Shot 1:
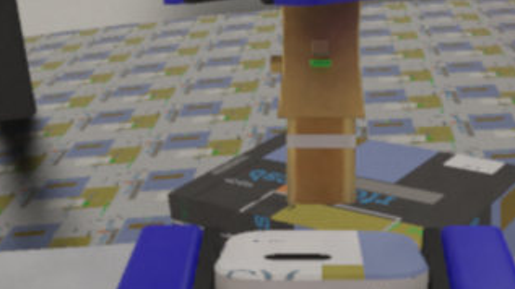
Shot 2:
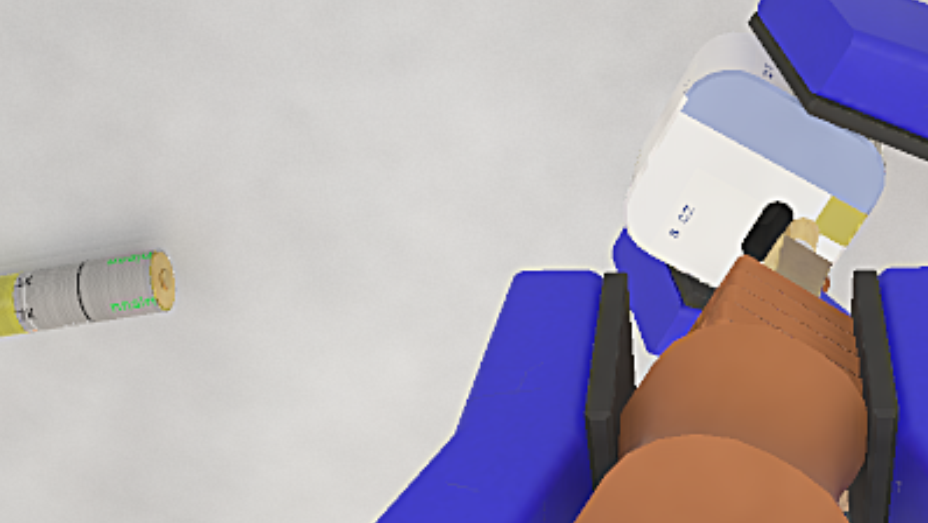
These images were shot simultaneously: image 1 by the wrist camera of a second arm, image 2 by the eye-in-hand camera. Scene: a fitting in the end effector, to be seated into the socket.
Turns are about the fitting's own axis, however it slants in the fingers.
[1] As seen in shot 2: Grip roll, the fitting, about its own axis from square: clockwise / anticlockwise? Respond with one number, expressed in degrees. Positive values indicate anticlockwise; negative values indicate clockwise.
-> -31
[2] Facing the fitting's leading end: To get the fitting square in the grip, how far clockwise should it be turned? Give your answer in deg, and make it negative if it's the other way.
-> 31
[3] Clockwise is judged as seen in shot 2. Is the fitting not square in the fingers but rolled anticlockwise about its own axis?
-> no
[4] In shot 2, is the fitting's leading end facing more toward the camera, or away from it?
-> away
